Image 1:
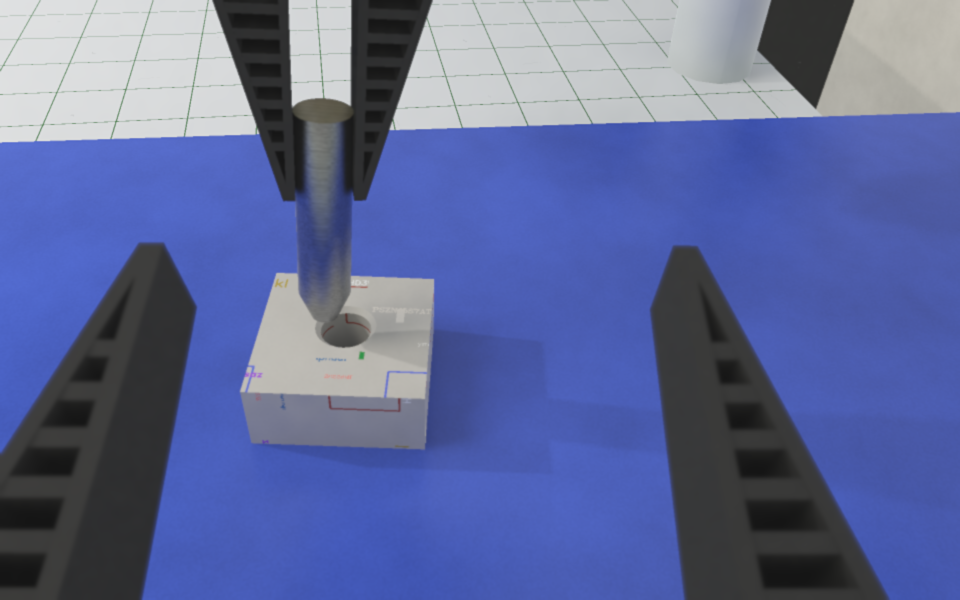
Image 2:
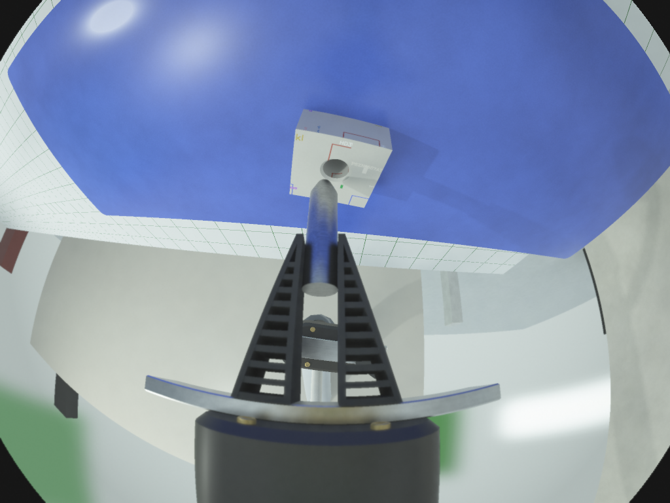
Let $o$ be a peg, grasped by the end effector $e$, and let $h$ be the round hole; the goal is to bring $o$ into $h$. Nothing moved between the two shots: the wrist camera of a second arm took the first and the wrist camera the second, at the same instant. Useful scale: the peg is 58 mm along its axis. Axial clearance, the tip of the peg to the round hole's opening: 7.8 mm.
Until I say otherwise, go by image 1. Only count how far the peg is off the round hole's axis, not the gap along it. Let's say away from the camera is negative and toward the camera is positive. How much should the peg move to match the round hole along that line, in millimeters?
-2.8 mm
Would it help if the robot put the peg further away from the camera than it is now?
Yes
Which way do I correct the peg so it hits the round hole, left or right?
right
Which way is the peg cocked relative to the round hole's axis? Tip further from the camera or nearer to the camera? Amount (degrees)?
Nearer, 3.9 deg
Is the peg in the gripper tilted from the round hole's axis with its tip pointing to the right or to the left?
Left
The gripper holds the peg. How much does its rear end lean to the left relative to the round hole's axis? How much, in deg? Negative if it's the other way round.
-4.3
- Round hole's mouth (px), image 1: (345, 326)
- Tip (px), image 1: (324, 314)
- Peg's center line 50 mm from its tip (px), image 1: (323, 144)
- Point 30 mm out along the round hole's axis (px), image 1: (338, 240)
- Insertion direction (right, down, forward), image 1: [-0.04, 0.75, 0.66]
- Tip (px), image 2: (324, 184)
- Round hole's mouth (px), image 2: (335, 170)
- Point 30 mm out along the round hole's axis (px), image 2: (330, 215)
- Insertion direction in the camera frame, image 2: [0.07, -0.87, 0.48]
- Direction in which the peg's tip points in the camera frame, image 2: [0.00, -0.84, 0.54]
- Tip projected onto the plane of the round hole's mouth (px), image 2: (325, 174)
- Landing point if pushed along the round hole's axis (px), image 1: (327, 335)
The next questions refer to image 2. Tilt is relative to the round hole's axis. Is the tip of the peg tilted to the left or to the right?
The tip is tilted to the left.
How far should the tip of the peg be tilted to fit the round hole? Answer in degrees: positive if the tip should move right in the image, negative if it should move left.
+3.9°
